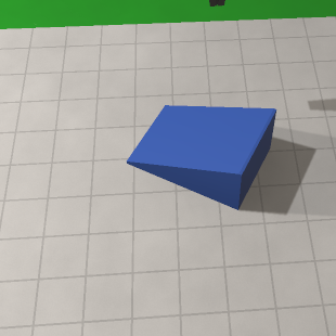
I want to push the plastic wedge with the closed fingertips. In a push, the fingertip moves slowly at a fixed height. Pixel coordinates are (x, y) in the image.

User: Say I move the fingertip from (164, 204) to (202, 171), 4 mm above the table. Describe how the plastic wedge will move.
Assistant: It slides along with almost no turn.
